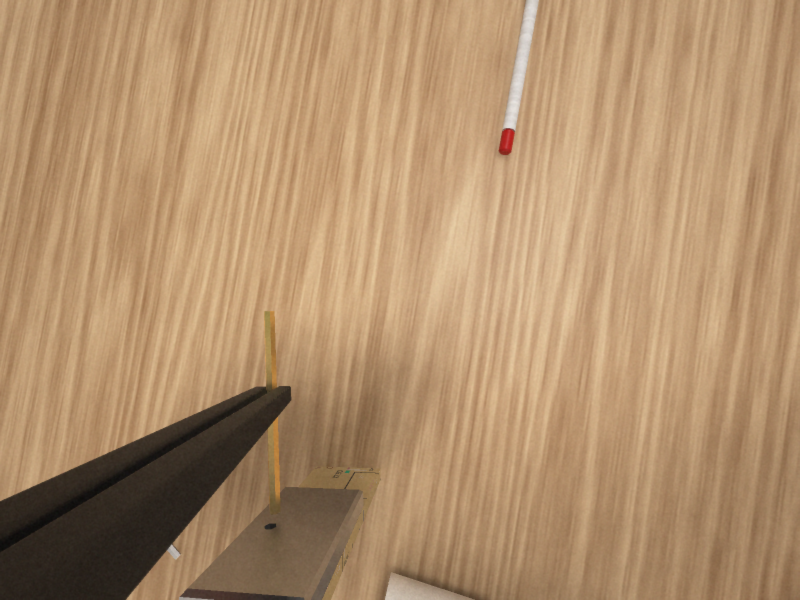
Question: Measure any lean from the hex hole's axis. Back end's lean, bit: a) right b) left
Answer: b

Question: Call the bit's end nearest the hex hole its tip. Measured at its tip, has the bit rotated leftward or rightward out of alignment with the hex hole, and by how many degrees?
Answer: Rightward, 1.8°

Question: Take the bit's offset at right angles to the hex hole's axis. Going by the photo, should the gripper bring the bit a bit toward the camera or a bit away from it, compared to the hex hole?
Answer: A bit toward the camera, 3.7 mm.

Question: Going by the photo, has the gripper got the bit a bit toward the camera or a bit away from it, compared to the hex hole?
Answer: A bit away from the camera, 3.7 mm.

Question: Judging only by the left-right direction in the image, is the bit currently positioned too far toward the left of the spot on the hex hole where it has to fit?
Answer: No

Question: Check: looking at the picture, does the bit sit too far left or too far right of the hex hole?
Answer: Too far right
